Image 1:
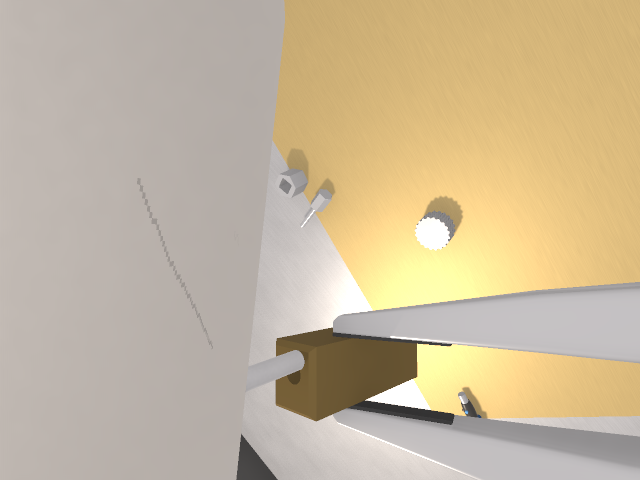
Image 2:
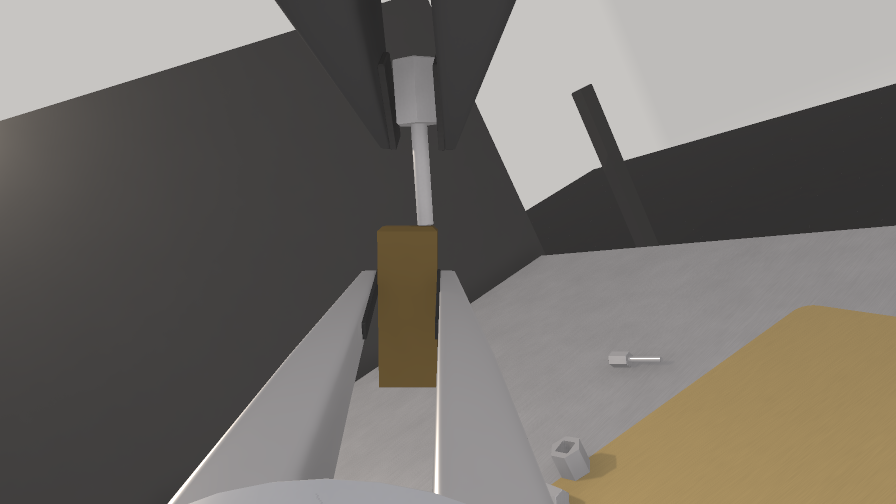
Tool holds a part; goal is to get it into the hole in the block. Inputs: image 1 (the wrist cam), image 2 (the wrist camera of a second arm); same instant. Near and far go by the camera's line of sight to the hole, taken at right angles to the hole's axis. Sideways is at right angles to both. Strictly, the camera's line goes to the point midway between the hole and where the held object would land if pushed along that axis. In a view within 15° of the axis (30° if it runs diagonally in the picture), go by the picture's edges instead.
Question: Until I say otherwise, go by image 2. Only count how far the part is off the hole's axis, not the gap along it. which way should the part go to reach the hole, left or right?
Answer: left
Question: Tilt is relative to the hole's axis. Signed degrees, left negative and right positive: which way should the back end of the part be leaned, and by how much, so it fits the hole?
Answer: +3.6°
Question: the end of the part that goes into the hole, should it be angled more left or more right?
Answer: left
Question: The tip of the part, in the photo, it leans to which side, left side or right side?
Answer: right
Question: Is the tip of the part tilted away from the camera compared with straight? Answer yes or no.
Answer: yes
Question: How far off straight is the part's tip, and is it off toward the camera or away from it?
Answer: 3.6°, away from the camera
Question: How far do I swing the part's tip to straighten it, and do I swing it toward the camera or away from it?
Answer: 3.6°, toward the camera
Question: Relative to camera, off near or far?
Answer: Near
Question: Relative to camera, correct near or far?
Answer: Far
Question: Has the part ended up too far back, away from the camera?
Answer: No
